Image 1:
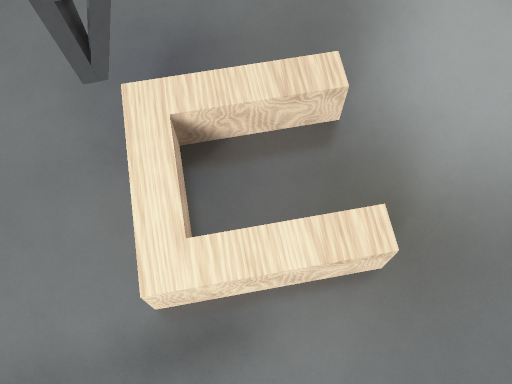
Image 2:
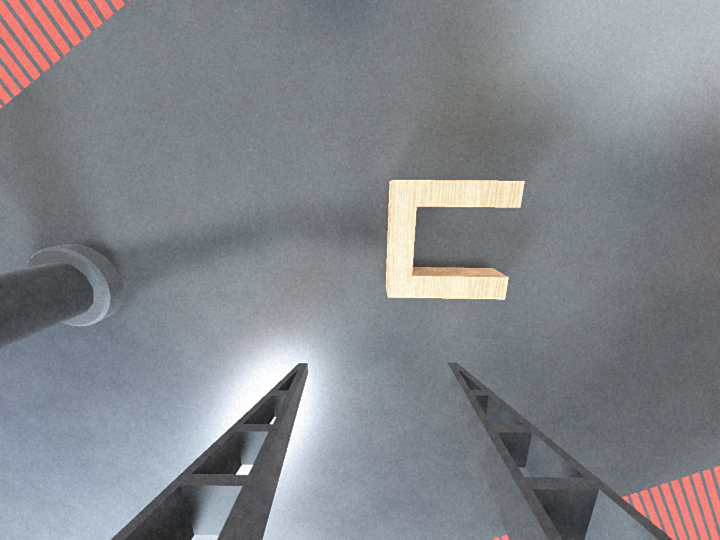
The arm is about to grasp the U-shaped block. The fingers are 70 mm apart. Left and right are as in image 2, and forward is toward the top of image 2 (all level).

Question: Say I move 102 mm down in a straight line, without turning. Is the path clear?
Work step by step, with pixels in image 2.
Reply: Path of the gripper's tip: (376, 367) to (373, 294)
Height above the table: 164 mm to 62 mm
Nothing is in the way.
Answer: Yes.
